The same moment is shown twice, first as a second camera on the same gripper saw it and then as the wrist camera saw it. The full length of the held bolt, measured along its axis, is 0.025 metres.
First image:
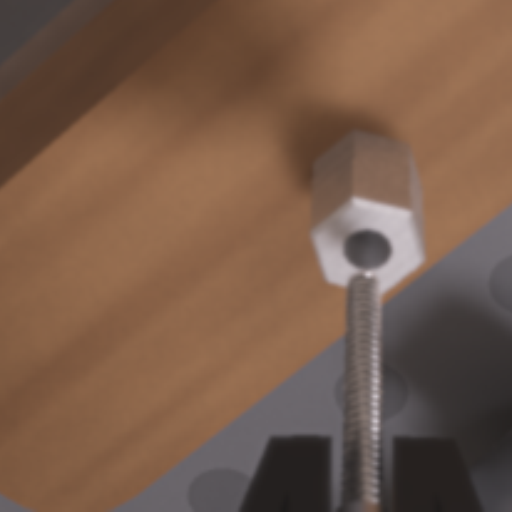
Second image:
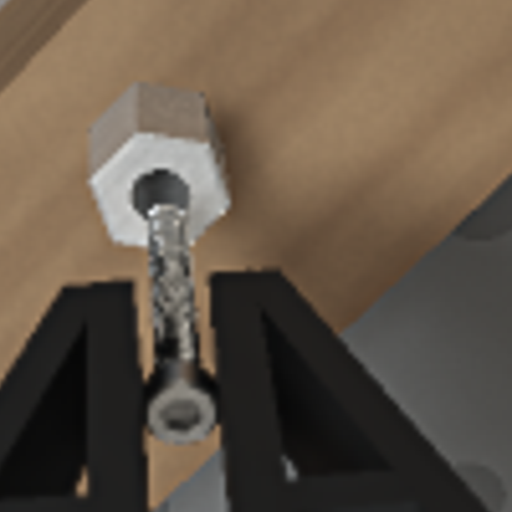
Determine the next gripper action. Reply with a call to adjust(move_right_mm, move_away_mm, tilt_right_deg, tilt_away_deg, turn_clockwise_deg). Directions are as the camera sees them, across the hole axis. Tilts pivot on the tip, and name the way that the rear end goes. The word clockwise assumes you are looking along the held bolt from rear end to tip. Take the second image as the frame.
adjust(-0.3, 0.0, 0, 0, 0)
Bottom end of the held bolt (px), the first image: (363, 284)
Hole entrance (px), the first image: (367, 249)
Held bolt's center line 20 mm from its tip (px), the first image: (361, 494)
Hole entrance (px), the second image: (160, 196)
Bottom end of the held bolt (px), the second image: (167, 221)
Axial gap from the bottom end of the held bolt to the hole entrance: 4 mm
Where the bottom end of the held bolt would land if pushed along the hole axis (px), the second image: (165, 196)
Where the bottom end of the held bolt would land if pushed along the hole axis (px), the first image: (363, 249)
